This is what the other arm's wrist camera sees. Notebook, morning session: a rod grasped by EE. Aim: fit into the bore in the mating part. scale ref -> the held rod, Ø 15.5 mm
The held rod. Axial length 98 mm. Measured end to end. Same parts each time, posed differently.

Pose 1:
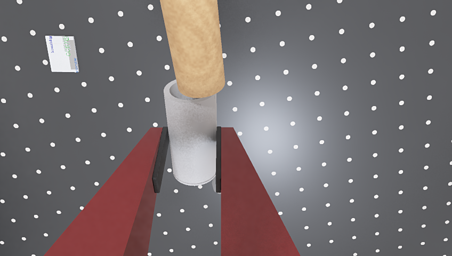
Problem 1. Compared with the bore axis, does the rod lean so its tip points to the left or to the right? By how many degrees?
5.2 degrees right
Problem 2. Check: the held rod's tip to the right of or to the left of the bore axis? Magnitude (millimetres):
4.1 mm right
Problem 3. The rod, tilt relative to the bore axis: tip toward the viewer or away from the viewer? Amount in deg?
4.5 degrees away
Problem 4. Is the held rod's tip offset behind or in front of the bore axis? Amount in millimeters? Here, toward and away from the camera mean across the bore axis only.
16.0 mm in front
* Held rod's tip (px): (201, 83)
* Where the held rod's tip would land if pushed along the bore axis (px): (202, 111)
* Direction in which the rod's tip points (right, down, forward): [0.08, 0.75, 0.65]

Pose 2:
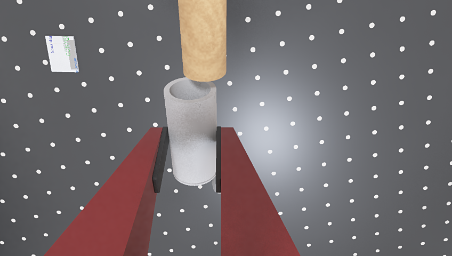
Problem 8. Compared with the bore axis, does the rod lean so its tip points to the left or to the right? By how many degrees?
0.0 degrees
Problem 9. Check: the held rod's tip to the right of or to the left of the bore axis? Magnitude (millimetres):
5.8 mm right
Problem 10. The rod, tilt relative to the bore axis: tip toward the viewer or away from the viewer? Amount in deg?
0.0 degrees
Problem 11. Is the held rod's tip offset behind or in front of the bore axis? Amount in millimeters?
2.2 mm in front
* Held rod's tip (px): (204, 71)
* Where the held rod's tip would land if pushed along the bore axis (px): (205, 91)
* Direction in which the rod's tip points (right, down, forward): [0.00, 0.81, 0.59]

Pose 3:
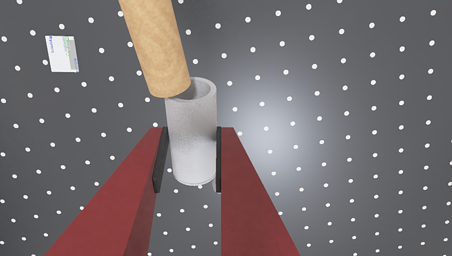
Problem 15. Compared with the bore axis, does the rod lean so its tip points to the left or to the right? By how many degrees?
9.0 degrees right
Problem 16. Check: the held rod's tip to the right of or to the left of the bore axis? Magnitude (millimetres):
7.3 mm left
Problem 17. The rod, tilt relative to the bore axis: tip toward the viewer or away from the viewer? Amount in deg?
2.1 degrees away
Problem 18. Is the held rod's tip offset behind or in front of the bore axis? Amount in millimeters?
2.5 mm in front
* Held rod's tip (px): (170, 85)
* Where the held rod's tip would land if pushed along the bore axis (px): (170, 93)
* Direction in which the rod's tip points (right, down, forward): [0.15, 0.77, 0.63]

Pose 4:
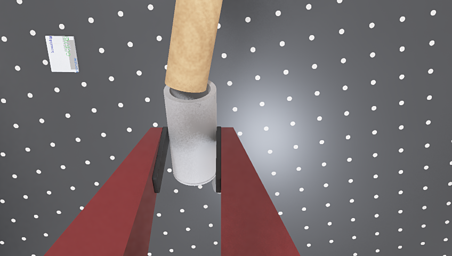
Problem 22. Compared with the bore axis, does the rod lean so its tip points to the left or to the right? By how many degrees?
12.7 degrees left
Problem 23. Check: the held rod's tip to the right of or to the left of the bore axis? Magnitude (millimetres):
1.5 mm left
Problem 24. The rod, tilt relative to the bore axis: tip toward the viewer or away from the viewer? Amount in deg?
12.1 degrees toward
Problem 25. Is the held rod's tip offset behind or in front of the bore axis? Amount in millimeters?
1.5 mm in front
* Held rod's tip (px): (185, 85)
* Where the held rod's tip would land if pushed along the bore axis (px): (186, 91)
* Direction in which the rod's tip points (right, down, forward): [-0.20, 0.91, 0.37]

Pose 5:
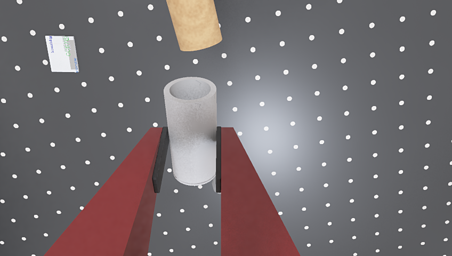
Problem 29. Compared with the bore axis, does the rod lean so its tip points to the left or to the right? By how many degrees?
11.8 degrees right
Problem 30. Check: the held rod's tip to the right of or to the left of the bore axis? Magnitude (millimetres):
4.9 mm right
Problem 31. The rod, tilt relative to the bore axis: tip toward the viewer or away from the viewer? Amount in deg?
8.6 degrees toward
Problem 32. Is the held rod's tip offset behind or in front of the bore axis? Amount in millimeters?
2.3 mm behind
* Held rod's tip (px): (201, 43)
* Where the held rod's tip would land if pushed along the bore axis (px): (202, 85)
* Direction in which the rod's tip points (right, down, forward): [0.22, 0.86, 0.47]

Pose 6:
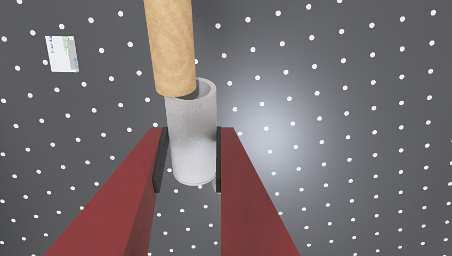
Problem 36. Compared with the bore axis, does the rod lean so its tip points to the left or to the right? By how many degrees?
0.4 degrees right
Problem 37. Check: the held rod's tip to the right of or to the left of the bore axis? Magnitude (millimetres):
5.2 mm left
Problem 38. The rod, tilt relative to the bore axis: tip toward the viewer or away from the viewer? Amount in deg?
1.4 degrees toward
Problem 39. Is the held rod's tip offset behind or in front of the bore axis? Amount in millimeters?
1.8 mm behind
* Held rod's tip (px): (176, 86)
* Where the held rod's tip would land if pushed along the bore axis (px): (176, 87)
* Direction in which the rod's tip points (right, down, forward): [0.01, 0.82, 0.57]

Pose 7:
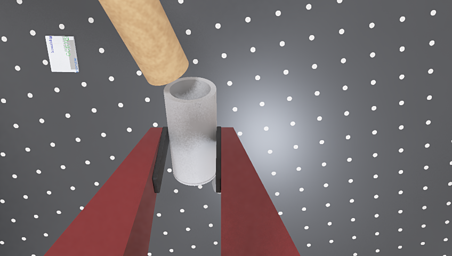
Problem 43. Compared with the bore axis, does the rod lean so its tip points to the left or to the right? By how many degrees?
19.2 degrees right
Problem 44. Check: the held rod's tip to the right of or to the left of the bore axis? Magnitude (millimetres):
7.5 mm left
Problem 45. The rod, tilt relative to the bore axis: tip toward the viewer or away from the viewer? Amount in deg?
6.8 degrees away
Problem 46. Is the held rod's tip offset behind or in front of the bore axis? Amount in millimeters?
6.9 mm in front
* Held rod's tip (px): (167, 70)
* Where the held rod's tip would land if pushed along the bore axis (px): (170, 99)
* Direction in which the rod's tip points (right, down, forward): [0.31, 0.67, 0.68]

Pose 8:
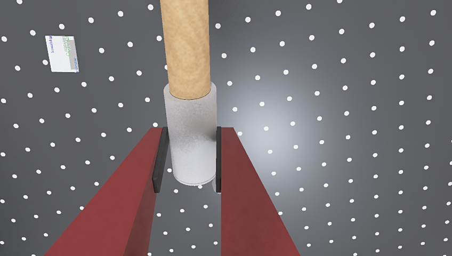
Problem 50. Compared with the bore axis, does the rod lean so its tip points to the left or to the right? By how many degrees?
0.0 degrees
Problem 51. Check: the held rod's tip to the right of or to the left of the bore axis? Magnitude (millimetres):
0.0 mm
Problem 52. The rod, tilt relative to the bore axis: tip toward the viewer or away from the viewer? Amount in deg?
0.0 degrees
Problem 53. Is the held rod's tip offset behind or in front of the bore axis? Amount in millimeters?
0.0 mm
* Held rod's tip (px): (190, 88)
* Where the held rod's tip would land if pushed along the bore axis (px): (190, 89)
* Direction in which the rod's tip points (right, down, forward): [0.00, 0.81, 0.59]
